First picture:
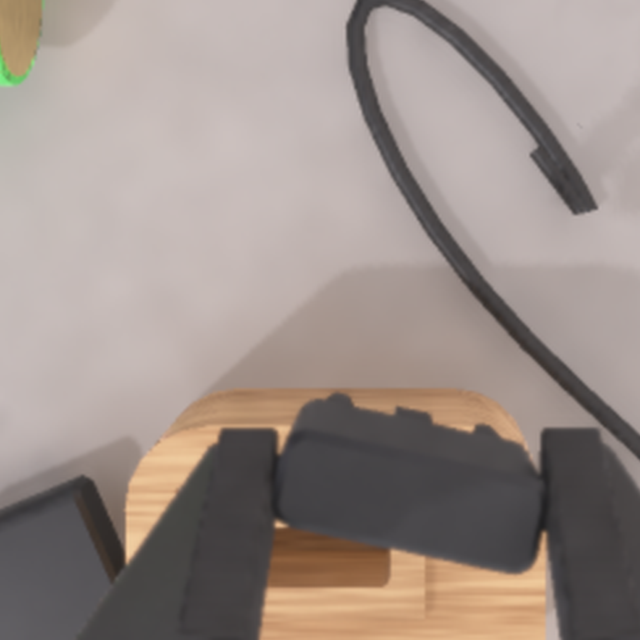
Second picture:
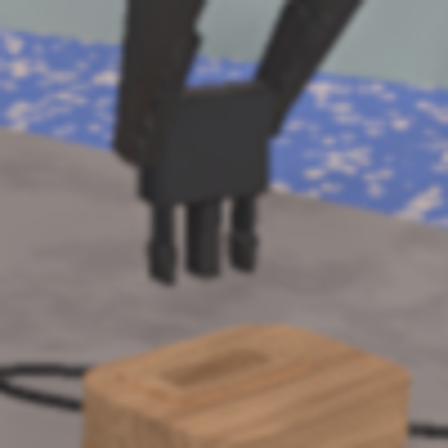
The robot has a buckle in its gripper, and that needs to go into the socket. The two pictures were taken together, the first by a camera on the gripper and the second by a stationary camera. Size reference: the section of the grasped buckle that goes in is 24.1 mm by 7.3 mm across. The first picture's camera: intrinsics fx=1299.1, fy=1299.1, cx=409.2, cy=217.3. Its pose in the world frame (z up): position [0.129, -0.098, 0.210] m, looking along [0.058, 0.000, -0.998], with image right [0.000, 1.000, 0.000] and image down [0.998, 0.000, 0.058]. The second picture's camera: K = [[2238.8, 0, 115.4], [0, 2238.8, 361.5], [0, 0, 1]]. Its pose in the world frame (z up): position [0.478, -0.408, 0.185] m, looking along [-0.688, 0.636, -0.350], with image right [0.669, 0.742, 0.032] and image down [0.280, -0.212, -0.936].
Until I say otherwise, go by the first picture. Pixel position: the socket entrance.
(299, 557)

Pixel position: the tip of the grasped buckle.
(407, 435)

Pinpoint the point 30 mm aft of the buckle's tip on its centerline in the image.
(409, 485)

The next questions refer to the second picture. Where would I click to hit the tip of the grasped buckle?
(202, 275)

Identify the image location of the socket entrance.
(214, 367)

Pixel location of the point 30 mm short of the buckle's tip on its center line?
(205, 132)

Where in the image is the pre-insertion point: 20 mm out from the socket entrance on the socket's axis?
(219, 271)

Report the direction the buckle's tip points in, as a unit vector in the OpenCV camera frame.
[-0.01, 0.95, 0.31]

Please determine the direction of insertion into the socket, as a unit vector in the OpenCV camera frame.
[-0.03, 0.94, 0.35]

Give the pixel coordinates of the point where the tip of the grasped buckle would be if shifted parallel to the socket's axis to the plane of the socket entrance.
(199, 325)

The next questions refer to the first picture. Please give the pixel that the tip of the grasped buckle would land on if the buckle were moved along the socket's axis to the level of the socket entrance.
(407, 418)

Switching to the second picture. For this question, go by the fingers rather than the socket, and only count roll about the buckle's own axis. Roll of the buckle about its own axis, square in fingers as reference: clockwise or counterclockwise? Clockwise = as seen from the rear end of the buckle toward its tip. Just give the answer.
clockwise

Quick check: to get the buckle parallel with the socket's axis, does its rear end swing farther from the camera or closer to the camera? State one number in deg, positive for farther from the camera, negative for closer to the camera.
-2

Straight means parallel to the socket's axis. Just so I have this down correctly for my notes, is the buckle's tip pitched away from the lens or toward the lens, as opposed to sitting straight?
Toward

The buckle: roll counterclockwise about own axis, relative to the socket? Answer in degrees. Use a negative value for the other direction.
-12

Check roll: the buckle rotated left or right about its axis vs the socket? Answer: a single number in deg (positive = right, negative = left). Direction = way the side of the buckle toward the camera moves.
-12

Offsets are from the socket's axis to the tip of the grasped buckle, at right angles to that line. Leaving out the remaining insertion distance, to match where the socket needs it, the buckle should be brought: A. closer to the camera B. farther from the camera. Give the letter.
A

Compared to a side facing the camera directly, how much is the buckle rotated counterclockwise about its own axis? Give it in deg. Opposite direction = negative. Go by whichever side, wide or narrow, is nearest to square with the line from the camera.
32

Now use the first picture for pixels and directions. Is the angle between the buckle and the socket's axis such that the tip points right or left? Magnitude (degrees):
0 degrees
